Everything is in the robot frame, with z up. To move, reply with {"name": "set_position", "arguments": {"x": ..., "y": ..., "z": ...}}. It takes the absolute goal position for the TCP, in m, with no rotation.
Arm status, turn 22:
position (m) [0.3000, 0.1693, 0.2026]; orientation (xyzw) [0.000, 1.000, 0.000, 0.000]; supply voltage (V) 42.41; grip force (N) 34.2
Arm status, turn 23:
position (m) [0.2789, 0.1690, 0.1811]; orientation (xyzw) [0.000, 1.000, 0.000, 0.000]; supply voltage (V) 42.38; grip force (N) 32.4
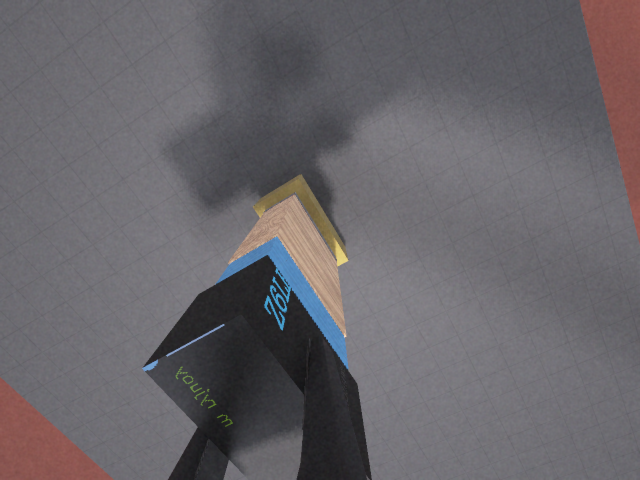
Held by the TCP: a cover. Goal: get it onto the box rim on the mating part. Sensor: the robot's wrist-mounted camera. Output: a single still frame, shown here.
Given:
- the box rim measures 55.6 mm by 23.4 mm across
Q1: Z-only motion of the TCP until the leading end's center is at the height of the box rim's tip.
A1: {"name": "set_position", "arguments": {"x": 0.2789, "y": 0.1690, "z": 0.1751}}

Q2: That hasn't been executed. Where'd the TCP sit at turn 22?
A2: [0.3000, 0.1693, 0.2026]
